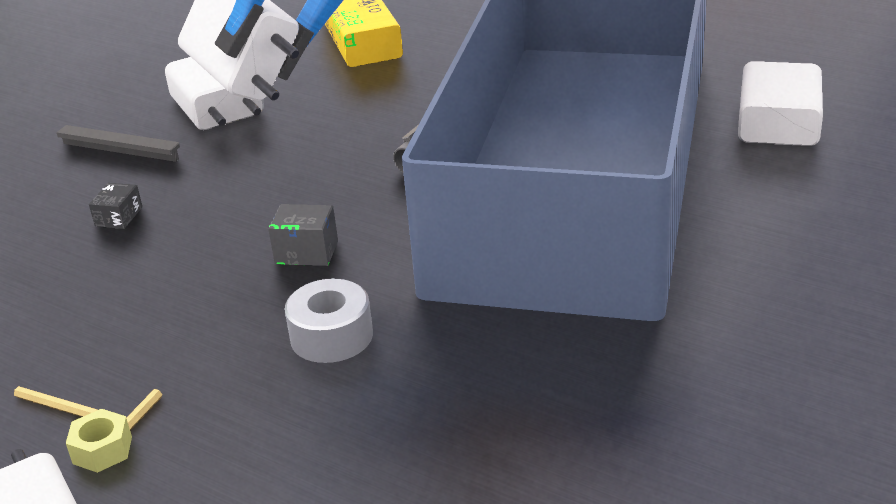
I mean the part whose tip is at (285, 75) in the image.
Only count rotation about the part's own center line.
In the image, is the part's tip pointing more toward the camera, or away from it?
toward
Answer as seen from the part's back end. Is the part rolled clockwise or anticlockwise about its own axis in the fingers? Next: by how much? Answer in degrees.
clockwise, 5.7°
